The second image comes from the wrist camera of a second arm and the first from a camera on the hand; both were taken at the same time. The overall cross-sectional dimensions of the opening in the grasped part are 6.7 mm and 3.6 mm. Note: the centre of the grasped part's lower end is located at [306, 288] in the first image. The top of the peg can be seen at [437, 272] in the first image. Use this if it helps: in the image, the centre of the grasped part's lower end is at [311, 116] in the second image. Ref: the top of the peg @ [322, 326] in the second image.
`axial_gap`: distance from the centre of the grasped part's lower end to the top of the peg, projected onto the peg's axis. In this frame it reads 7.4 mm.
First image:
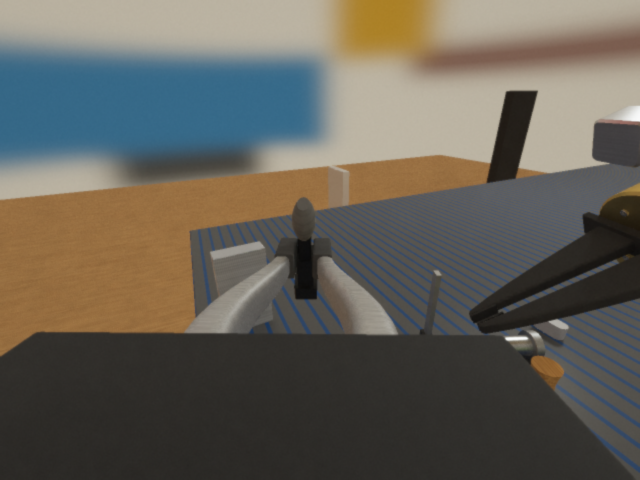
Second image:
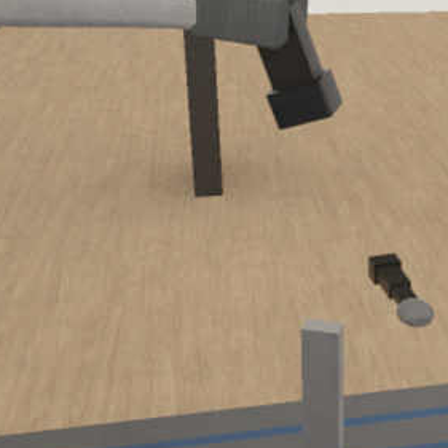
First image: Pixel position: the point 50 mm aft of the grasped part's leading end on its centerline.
[303, 218]

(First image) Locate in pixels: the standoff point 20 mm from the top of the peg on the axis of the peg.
[442, 244]

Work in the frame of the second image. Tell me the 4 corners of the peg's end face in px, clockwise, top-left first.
[306, 318], [343, 323], [338, 333], [300, 328]

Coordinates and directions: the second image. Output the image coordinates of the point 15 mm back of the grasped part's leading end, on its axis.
[291, 61]

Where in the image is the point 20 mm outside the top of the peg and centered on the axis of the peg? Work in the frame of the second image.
[321, 212]

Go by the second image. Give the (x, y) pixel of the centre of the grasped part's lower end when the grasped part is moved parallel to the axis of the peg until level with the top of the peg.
[311, 143]

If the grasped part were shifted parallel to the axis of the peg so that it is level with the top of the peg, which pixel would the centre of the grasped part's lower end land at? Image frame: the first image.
[307, 299]

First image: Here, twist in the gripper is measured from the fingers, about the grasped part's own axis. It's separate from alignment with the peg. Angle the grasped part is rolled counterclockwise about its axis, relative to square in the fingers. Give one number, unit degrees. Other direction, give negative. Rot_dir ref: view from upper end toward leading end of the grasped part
0

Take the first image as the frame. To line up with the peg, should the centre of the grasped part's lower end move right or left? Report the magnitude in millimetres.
Right, 75.4 mm

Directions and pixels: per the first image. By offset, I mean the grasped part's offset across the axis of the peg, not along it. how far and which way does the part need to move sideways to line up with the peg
75.4 mm right

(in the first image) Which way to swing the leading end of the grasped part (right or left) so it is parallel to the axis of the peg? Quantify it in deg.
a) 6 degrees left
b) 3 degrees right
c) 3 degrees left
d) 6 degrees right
d

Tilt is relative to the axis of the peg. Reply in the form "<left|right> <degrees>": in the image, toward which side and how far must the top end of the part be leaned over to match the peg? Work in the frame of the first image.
left 6

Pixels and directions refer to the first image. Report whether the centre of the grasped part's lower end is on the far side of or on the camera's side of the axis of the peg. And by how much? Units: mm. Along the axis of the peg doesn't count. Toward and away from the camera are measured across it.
Camera's side, 42.7 mm

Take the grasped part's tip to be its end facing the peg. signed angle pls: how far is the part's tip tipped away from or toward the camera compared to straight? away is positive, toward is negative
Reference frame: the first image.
+19°

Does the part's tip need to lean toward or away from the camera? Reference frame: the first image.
It needs to lean toward the camera.

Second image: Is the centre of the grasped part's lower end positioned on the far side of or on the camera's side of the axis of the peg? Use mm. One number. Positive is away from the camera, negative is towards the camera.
86.7

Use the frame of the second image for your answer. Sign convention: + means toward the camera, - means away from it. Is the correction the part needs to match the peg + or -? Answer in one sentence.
The correction is +.
